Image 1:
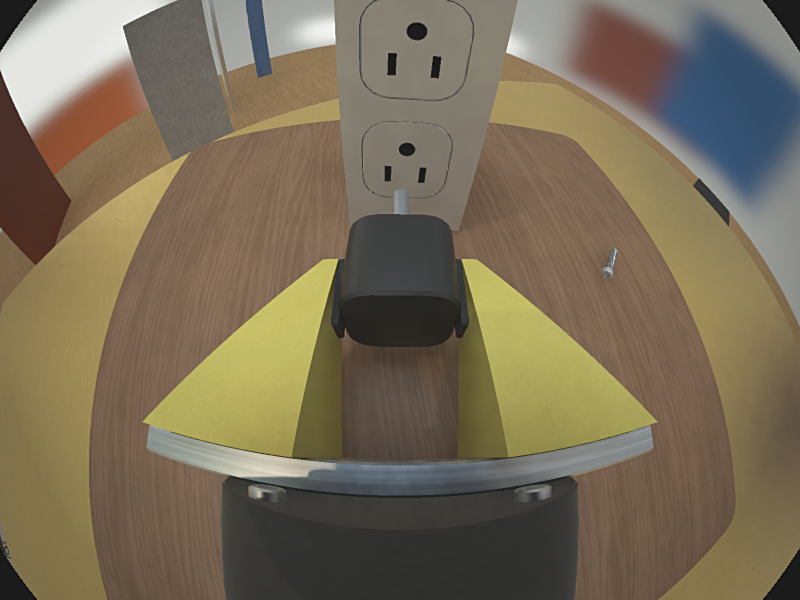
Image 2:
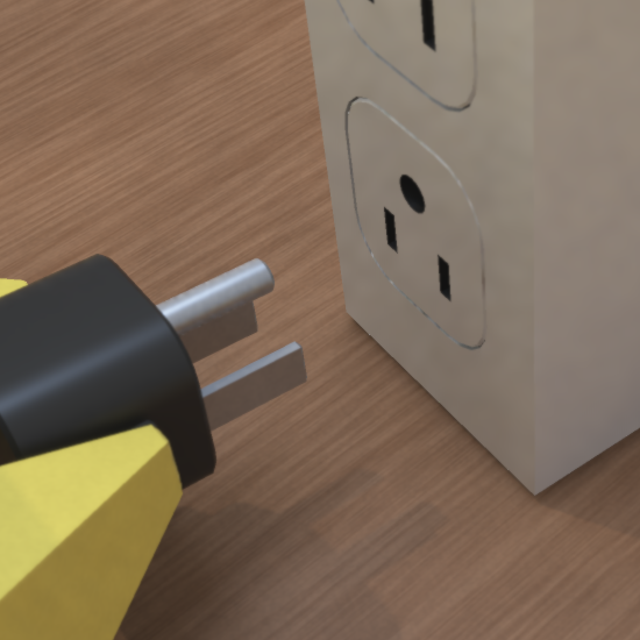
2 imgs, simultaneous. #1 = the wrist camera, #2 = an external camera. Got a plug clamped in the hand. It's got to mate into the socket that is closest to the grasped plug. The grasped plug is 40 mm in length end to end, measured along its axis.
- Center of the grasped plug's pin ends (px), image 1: [401, 209]
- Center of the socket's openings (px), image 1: [405, 163]
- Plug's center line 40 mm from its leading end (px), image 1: [399, 325]
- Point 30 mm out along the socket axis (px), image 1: [407, 220]
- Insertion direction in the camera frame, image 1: [0.00, -0.87, 0.50]
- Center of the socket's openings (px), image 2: [415, 226]
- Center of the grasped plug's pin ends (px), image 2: [272, 307]
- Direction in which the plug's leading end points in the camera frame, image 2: [0.78, -0.45, 0.43]
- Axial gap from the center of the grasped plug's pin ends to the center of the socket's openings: 22.4 mm
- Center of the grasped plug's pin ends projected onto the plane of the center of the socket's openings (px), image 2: [409, 234]
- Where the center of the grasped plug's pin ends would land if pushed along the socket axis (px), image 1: [401, 168]
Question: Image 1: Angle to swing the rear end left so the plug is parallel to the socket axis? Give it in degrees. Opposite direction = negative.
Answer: -0.6
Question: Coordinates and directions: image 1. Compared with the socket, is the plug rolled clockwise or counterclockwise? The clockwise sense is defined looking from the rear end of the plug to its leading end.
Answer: Counterclockwise
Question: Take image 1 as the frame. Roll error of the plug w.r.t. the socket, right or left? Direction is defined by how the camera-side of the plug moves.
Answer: Left
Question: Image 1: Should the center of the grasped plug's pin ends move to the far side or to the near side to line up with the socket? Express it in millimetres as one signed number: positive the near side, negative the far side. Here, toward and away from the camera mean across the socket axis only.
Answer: 2.5
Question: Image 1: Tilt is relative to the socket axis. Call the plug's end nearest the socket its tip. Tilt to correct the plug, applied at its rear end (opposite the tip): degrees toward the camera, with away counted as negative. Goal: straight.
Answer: -1.6°
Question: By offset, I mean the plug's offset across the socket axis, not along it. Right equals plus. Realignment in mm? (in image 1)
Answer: 1.8 mm
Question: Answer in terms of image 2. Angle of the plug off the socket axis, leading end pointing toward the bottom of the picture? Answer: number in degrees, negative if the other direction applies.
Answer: 1.6
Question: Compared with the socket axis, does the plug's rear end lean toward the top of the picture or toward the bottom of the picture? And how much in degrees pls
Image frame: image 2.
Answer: Up, 1.6°
